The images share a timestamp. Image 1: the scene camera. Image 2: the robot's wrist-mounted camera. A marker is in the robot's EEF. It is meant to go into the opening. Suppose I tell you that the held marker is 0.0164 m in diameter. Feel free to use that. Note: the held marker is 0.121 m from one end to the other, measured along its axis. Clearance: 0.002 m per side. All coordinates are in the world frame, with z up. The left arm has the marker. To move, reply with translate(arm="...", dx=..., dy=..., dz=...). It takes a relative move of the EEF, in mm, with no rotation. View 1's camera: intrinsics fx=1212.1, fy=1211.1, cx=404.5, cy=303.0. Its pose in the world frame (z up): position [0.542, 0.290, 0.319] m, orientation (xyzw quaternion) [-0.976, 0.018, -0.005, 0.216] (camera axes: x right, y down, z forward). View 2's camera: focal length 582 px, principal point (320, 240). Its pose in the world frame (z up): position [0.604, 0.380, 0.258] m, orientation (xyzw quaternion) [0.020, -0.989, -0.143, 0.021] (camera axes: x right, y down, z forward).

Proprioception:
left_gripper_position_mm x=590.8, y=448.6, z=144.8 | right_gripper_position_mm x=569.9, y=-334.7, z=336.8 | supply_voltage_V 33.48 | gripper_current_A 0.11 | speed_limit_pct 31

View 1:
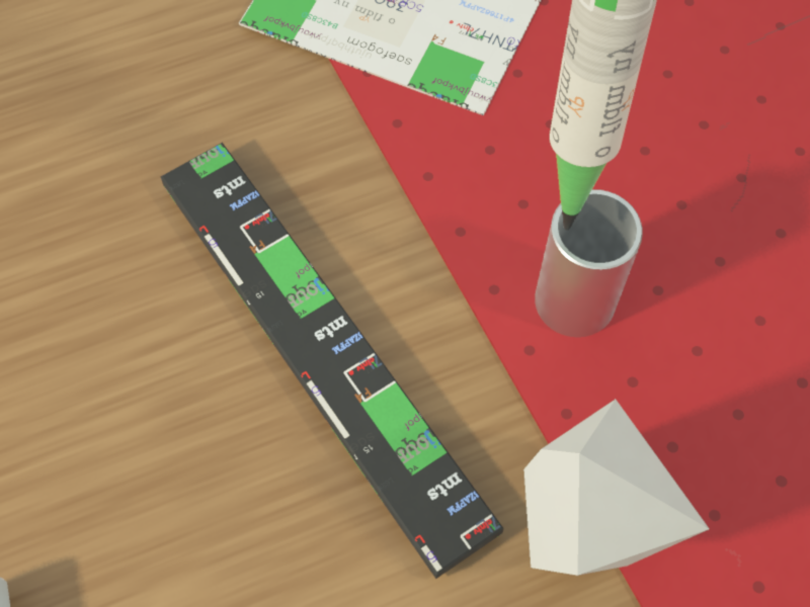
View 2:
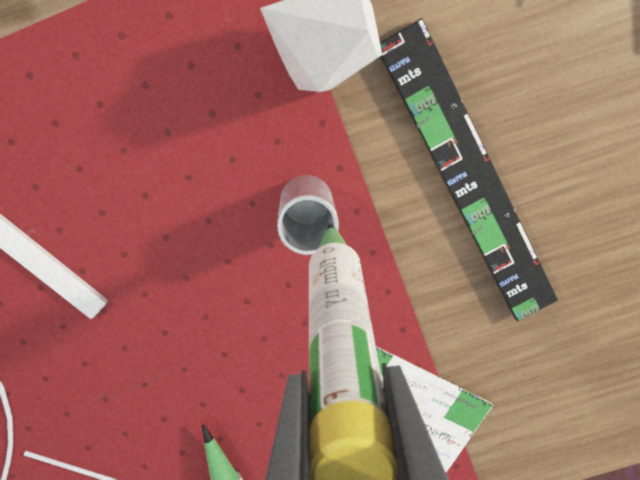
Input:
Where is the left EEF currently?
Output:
x=590.8, y=448.6, z=144.8
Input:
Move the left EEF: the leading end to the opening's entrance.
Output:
translate(arm="left", dx=8.5, dy=1.7, dz=-4.0)
